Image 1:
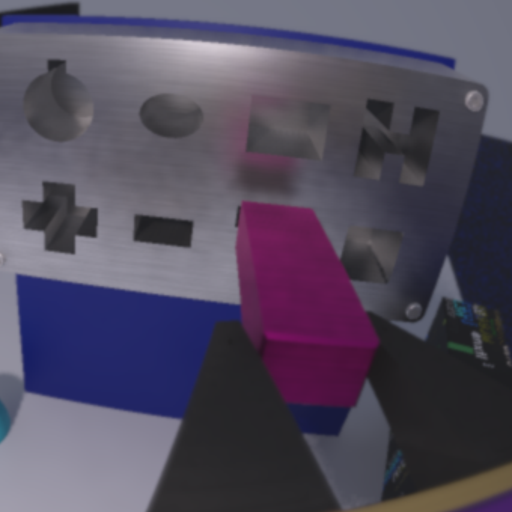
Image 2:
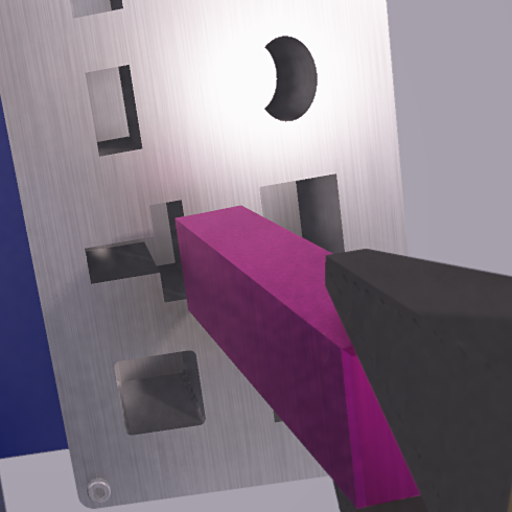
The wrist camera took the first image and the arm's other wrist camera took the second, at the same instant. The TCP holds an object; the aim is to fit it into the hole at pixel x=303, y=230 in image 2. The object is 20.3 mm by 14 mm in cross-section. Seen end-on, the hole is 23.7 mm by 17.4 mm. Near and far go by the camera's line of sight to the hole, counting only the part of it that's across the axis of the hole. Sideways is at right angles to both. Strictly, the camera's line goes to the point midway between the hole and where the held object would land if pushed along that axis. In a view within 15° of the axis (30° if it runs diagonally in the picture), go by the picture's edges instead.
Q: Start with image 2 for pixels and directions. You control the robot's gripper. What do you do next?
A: Swing the object's rear end 6° left, pivoting on its leading end. Move the object 24.2 mm right and 2.2 mm up in the image. Then guide it straight in.
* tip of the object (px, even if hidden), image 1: (273, 227)
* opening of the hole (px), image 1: (288, 128)
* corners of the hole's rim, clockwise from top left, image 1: (251, 95), (330, 104), (321, 161), (245, 151)
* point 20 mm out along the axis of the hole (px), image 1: (297, 150)
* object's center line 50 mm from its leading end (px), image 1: (299, 318)
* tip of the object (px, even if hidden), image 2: (213, 257)
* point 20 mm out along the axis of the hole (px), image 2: (338, 252)
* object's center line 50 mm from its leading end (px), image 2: (331, 354)
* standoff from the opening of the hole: 16.7 mm
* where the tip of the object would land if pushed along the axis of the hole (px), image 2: (197, 238)
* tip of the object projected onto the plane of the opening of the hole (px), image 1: (269, 202)

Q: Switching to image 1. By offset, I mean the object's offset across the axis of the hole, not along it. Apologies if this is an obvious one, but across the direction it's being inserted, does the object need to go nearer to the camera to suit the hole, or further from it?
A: nearer

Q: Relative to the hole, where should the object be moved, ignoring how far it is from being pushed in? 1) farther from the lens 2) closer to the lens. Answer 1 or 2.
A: 2
